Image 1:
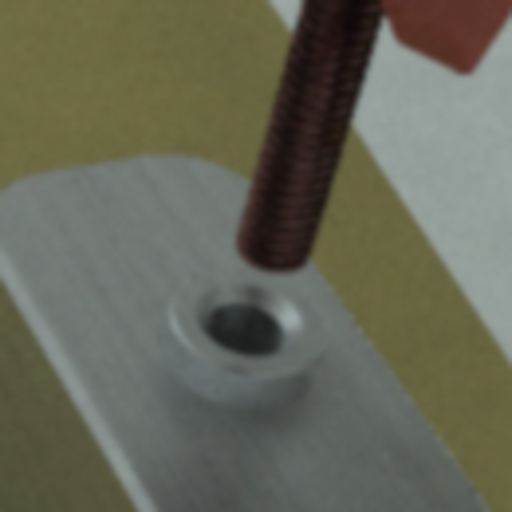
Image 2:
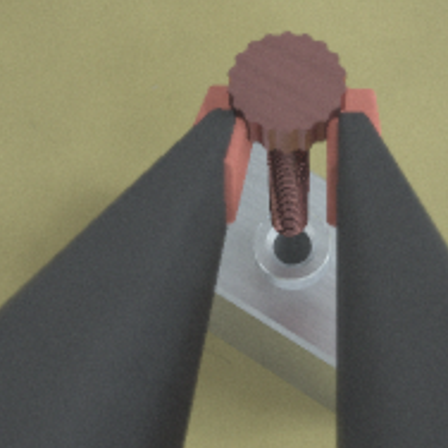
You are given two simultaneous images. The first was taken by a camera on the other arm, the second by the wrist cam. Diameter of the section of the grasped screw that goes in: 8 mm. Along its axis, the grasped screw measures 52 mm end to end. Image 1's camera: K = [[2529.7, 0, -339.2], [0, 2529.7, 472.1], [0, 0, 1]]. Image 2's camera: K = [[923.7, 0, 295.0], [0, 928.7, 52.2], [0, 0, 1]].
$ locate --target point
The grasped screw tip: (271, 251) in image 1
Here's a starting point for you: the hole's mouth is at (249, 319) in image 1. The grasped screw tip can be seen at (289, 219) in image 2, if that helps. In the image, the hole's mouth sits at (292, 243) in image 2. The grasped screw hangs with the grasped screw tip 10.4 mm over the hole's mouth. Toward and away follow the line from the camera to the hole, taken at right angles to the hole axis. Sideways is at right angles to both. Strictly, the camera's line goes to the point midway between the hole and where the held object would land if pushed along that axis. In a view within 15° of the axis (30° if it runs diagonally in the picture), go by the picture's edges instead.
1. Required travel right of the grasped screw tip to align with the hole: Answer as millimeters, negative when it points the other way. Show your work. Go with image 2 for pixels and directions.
Bottom at (289, 219), hole at (292, 243)
Gap along the axis ≈ 10.4 mm
Pushed straight in, it lands at (290, 239)
Its miss has a component of 1.6 px left
Scale that way ≈ 4.65 px/mm
Offset = 1.6 / 4.65 = 0.3 mm
So: 0.3

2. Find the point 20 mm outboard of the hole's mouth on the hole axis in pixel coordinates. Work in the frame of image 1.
(295, 173)

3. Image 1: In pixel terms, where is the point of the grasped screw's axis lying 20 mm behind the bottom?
(317, 95)

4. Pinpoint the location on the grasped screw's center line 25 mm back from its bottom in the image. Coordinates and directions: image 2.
(288, 161)

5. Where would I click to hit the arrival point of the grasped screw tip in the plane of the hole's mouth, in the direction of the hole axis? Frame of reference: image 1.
(248, 325)
